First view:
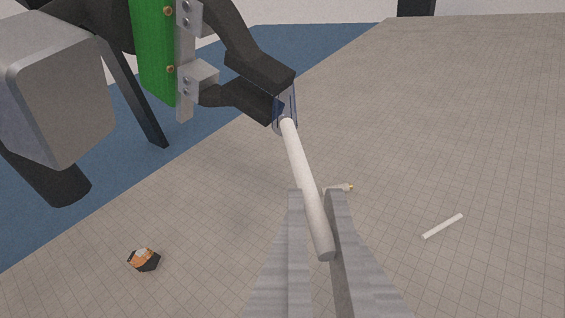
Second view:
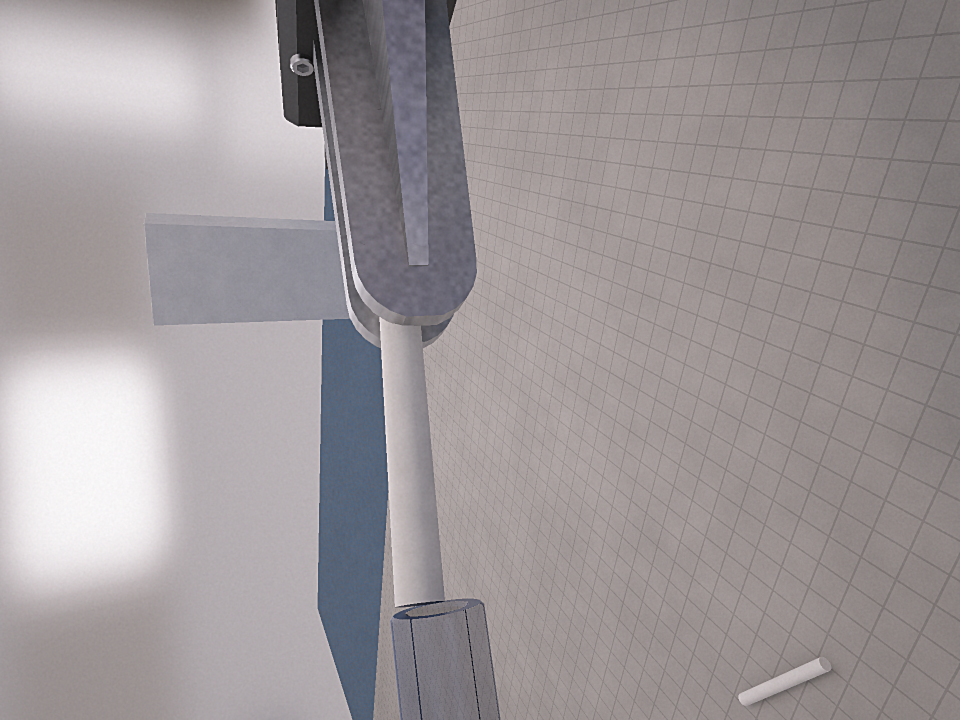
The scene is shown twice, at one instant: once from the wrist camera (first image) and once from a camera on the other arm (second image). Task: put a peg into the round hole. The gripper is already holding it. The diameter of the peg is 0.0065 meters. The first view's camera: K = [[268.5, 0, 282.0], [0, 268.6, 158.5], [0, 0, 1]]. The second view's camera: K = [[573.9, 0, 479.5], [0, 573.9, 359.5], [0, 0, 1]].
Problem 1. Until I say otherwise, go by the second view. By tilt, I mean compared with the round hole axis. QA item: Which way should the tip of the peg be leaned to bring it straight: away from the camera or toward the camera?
The tip should be leaned 11.0° away from the camera.
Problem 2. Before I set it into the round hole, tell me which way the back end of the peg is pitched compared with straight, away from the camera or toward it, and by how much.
Away from the camera by 11.0°
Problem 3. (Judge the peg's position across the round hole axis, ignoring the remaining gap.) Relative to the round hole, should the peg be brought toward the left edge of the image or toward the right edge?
It should be brought toward the right edge.
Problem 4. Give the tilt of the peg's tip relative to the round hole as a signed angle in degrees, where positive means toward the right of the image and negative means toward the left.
-2.5°
